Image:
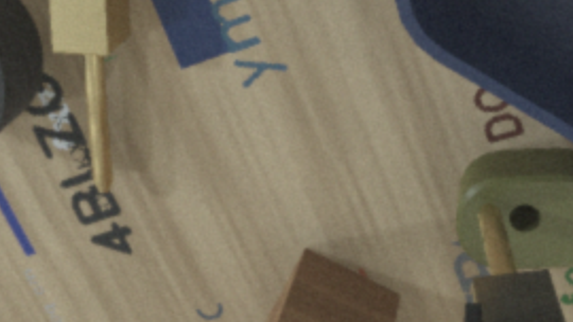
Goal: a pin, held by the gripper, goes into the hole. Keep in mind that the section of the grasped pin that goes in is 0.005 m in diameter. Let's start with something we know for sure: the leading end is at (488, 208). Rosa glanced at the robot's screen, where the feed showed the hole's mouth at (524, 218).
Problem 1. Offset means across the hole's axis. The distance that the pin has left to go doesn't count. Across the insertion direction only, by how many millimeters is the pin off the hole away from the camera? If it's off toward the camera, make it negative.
-3 mm

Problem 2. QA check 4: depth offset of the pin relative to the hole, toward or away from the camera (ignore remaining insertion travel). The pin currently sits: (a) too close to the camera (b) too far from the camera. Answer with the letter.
a

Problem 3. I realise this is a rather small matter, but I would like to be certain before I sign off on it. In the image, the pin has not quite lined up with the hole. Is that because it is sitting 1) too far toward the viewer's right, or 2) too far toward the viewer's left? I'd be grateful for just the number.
2

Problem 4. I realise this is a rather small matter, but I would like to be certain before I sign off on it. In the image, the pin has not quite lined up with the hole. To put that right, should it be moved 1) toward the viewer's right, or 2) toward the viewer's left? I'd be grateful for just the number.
1

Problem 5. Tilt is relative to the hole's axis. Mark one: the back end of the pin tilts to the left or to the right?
right

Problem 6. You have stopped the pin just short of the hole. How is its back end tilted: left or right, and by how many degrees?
Right, 8°
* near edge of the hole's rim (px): (525, 204)
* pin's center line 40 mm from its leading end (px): (515, 317)
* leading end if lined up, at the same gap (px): (525, 222)
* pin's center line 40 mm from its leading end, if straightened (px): (482, 318)
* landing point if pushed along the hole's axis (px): (488, 204)
